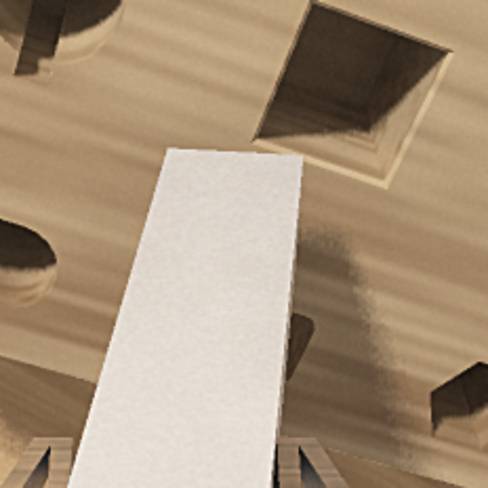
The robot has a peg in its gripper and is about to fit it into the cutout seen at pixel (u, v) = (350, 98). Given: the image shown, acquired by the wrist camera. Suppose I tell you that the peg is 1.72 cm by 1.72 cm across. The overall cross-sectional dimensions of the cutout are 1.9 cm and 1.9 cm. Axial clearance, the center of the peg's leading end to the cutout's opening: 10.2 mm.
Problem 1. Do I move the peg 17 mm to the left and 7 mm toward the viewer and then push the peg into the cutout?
Not yet. That move goes the wrong way. Tilt the peg's rear end 7 degrees to the right, pivoting on its tip. Twist it 19 degrees clockwise, as seen from its rear end. Shift the peg 17 mm to the right and 7 mm toward the viewer. Then slide it straight in.
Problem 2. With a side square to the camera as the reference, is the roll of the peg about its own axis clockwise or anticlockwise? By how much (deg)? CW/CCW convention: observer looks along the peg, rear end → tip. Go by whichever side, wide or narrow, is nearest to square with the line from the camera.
Anticlockwise, 8 degrees
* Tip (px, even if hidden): (233, 210)
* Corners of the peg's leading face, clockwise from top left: (176, 152), (295, 158), (288, 265), (175, 258)
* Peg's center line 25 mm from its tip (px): (215, 310)
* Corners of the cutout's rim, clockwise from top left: (313, 4), (449, 54), (384, 184), (256, 140)
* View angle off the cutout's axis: 24 degrees
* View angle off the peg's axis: 27 degrees
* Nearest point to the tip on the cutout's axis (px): (359, 131)
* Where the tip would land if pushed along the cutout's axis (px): (231, 175)
